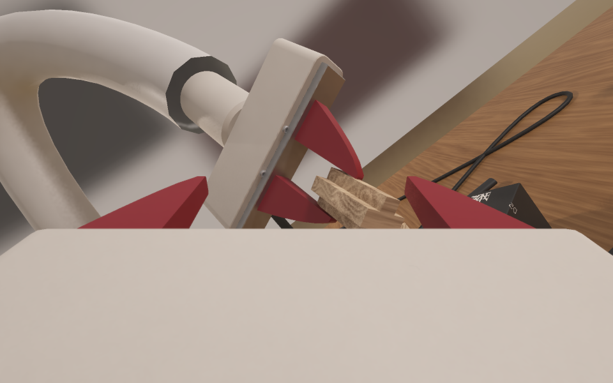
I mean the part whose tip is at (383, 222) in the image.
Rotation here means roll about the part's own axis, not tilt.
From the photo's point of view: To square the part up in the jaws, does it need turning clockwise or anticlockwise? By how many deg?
5 degrees clockwise
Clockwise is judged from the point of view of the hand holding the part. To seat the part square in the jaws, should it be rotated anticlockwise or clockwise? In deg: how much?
5 degrees anticlockwise
